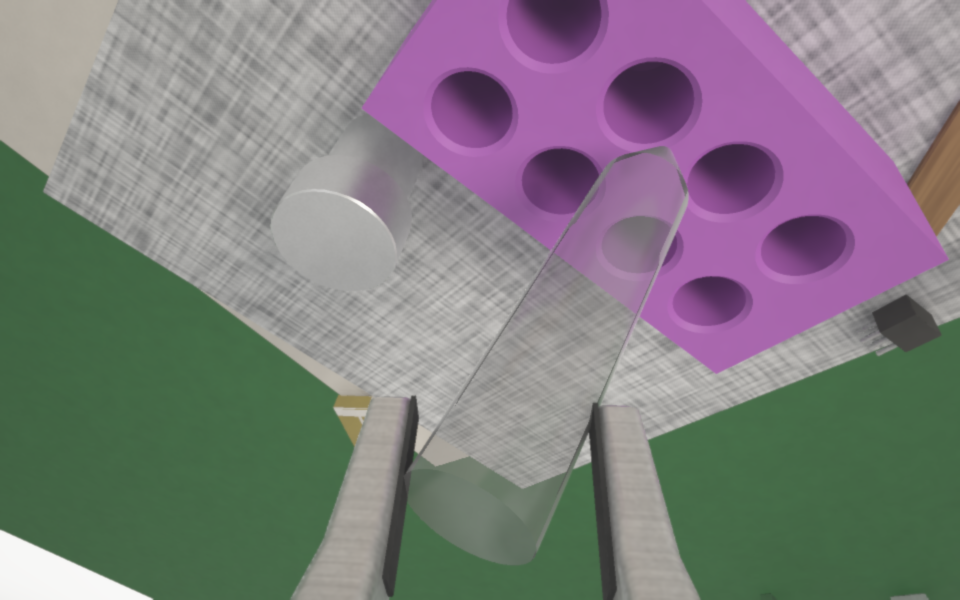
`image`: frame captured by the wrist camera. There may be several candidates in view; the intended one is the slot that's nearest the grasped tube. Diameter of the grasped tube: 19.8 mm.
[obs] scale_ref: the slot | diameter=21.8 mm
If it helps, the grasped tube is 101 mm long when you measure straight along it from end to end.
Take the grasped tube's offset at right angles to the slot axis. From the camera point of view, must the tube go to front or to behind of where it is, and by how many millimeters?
To front, 6.2 mm
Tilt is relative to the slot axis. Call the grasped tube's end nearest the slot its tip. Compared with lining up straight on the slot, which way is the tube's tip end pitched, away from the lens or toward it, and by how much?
Away from the lens, 4.9°
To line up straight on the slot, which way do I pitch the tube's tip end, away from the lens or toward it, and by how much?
Toward the lens, 4.9°
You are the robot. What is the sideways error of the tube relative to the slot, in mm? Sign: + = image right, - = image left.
+2.6 mm
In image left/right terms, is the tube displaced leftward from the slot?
No
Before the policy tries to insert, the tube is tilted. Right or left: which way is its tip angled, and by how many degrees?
Right, 16.1 degrees
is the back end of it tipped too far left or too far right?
left
